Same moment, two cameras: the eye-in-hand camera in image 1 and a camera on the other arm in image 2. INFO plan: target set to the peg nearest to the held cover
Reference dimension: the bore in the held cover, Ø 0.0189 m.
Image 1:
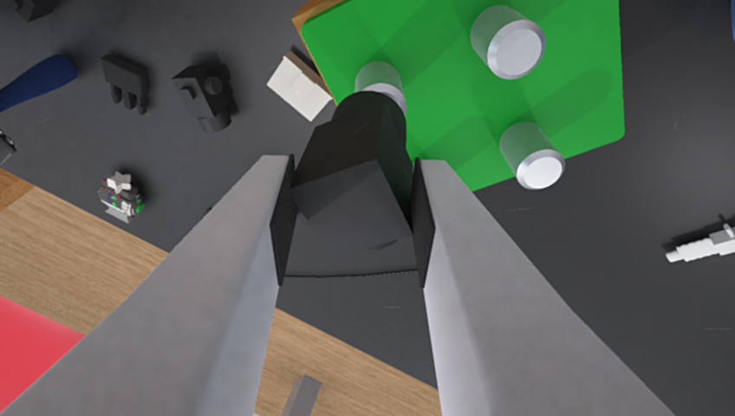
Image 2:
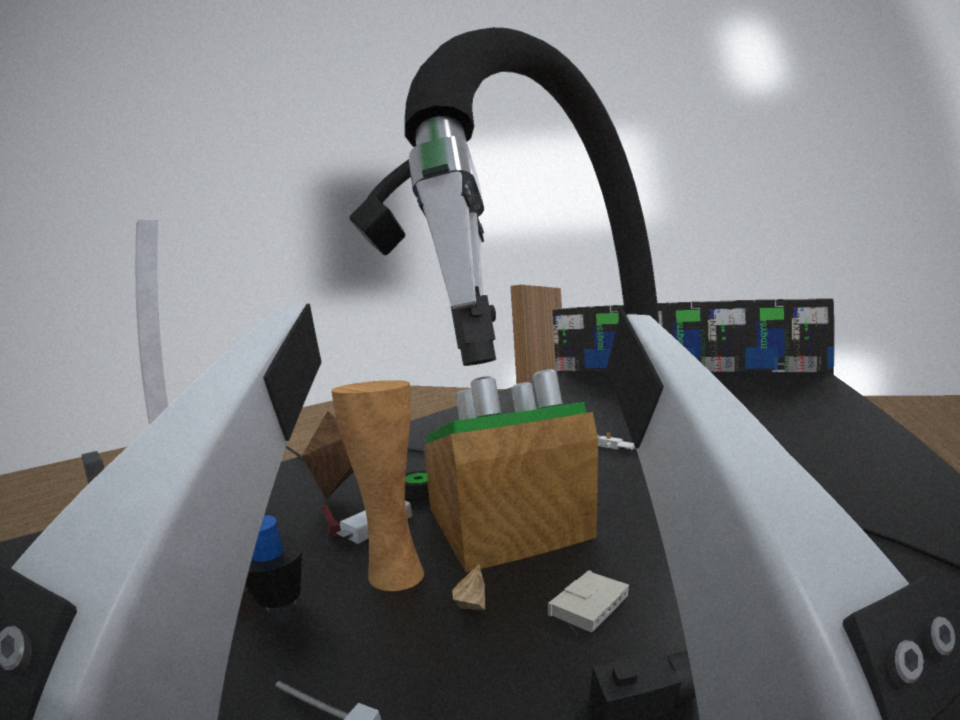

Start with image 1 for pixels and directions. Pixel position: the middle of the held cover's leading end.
(369,126)

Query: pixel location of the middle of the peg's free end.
(380,111)

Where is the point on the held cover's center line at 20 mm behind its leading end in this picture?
(362,158)

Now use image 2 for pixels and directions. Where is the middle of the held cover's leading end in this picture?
(479,362)

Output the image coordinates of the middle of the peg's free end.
(482,378)

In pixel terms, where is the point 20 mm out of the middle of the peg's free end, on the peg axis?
(477,350)

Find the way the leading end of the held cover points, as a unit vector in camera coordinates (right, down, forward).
[0.18, 0.98, -0.10]

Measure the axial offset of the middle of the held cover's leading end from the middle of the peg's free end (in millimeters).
10.4

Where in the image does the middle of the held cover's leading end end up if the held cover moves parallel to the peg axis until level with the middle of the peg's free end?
(482,377)

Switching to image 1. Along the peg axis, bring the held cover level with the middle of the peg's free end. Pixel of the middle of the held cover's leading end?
(368,112)

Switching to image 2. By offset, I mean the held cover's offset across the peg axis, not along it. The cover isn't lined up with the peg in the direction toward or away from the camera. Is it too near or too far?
Too near

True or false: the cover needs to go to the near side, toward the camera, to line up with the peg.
False

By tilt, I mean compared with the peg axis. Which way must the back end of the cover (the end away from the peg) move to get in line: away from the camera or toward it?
Away from the camera

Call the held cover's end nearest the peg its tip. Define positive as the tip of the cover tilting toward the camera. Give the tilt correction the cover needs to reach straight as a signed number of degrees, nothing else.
6
